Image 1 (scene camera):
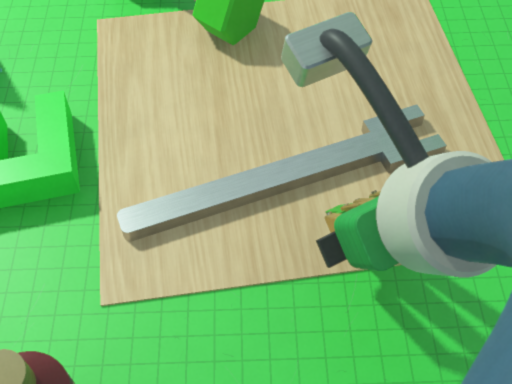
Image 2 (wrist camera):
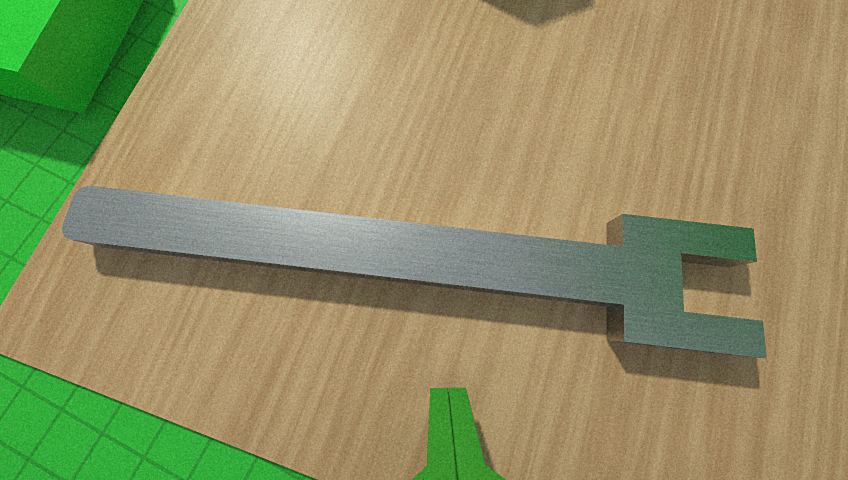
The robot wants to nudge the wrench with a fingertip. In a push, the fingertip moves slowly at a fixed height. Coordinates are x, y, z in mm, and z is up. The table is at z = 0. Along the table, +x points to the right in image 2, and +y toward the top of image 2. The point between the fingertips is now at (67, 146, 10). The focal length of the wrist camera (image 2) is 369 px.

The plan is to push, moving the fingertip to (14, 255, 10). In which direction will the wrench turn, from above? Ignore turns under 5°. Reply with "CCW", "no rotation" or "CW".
CW

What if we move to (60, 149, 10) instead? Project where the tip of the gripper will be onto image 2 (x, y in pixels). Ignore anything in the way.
(429, 400)

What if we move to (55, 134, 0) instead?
(415, 438)

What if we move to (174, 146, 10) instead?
(724, 409)

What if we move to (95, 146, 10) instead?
(520, 409)
